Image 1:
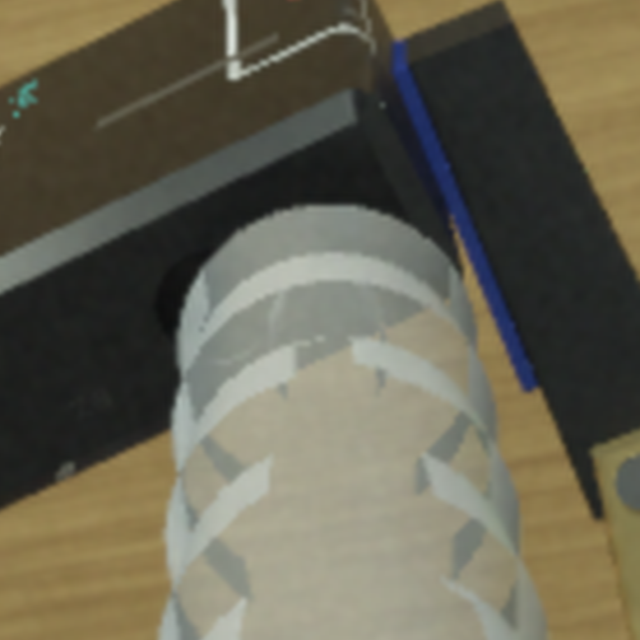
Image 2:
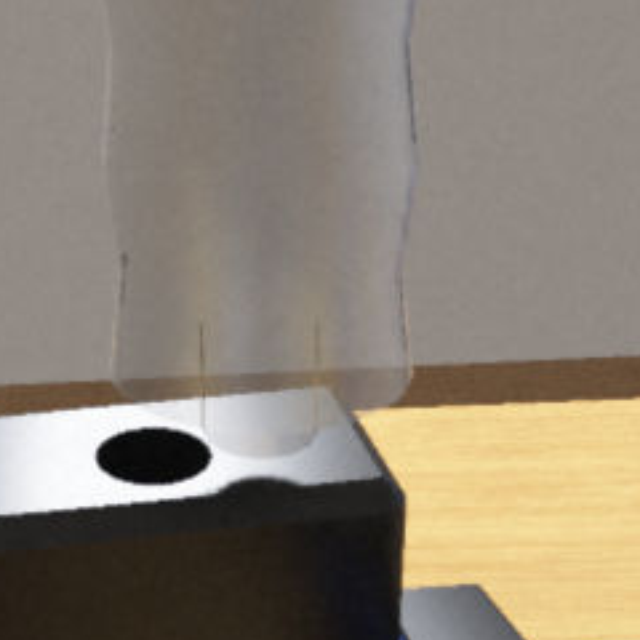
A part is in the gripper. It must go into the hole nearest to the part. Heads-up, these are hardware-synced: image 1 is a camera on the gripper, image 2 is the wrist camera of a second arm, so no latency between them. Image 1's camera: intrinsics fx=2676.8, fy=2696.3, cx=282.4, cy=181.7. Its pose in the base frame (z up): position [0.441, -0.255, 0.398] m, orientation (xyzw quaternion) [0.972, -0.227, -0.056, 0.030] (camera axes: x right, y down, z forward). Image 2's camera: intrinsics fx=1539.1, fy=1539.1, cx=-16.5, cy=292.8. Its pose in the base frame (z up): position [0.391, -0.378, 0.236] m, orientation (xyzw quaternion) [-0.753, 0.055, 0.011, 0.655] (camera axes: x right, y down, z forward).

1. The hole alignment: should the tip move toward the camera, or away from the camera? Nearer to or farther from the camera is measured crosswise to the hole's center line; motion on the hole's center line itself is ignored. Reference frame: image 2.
Away
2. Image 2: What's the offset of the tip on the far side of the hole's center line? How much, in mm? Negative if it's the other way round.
-2
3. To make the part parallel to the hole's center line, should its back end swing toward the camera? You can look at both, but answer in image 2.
Yes
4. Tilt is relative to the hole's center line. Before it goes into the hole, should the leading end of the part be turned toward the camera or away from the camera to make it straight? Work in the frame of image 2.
away
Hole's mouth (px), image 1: (214, 307)
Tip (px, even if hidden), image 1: (326, 321)
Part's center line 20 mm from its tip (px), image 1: (335, 429)
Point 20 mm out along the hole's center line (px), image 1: (216, 421)
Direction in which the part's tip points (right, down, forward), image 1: [-0.01, -0.30, 0.95]
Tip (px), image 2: (259, 432)
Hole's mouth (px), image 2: (153, 455)
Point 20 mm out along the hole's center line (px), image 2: (147, 205)
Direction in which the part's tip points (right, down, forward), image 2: [0.07, 0.92, 0.38]
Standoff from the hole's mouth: 3 mm
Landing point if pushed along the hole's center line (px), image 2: (258, 469)
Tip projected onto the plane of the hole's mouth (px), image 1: (324, 305)
